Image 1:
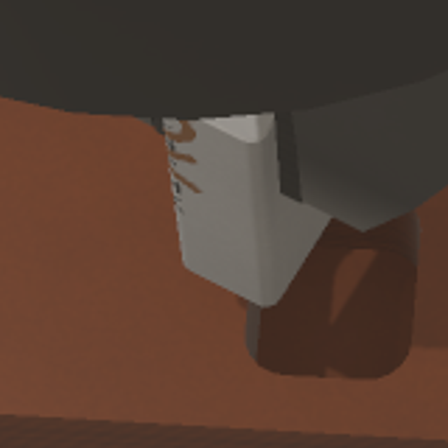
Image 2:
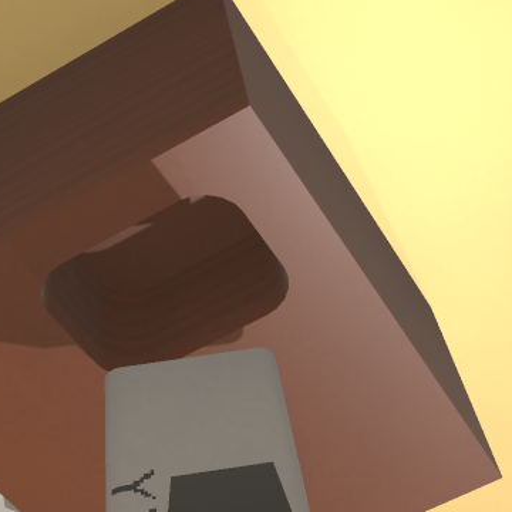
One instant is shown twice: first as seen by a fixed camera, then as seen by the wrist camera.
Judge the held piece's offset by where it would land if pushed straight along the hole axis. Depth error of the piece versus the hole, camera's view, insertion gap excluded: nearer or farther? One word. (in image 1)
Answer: farther
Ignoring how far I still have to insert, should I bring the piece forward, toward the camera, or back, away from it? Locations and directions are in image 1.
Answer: I should bring it forward.
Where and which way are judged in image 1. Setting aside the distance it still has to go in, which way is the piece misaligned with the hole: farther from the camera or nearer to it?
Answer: Farther
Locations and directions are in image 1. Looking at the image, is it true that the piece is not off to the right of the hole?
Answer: Yes
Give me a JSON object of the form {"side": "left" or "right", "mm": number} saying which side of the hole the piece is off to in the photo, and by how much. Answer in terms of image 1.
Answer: {"side": "left", "mm": 6.1}
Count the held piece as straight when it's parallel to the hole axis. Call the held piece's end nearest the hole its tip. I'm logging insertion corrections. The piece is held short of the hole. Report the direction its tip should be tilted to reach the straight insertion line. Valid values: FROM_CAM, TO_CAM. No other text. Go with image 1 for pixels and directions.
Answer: TO_CAM
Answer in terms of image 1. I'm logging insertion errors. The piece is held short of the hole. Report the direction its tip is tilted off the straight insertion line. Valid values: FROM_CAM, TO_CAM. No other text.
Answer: FROM_CAM
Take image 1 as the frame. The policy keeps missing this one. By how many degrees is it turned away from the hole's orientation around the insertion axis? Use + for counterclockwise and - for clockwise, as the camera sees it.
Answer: -24.8°
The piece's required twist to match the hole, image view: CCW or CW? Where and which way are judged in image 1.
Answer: CCW
